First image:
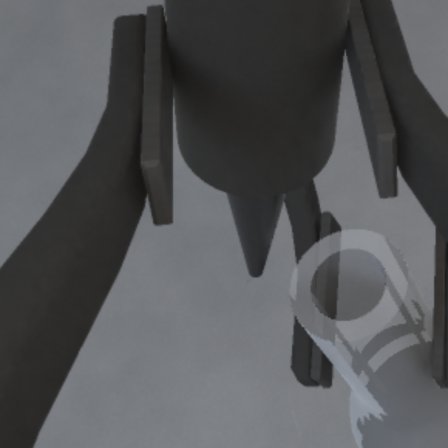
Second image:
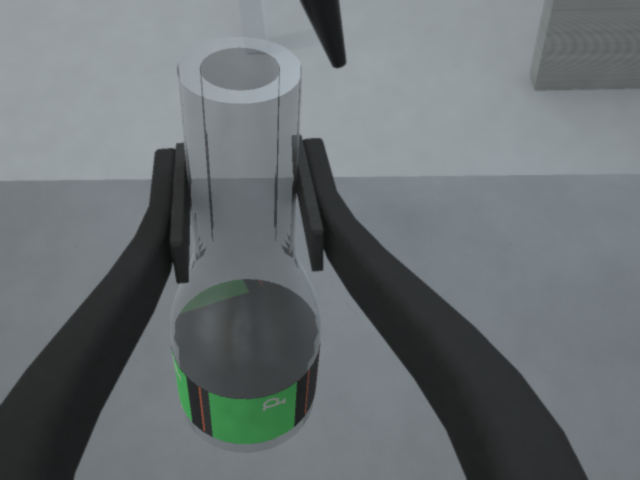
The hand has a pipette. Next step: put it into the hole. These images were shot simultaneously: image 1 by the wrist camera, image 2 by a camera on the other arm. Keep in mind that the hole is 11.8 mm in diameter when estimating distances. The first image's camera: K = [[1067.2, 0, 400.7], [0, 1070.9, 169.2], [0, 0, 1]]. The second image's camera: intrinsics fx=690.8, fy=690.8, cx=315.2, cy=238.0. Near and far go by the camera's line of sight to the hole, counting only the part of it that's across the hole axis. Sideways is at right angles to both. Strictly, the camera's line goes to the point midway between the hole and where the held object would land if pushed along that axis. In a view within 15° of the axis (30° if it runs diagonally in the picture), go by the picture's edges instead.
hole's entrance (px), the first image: [348, 284]
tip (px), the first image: [255, 271]
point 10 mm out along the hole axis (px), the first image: [329, 255]
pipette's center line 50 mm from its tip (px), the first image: [257, 55]
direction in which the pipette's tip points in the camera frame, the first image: [-0.11, 0.57, 0.81]
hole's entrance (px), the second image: [240, 68]
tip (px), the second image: [339, 63]
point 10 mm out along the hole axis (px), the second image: [238, 3]
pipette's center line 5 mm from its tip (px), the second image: [330, 35]
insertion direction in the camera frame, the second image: [-0.06, 0.71, 0.71]
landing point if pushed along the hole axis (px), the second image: [338, 73]
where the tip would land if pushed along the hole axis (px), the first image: [259, 275]
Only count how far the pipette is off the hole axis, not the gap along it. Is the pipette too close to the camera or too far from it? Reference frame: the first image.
Too far
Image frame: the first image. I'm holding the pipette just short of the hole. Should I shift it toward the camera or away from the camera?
I should shift it toward the camera.
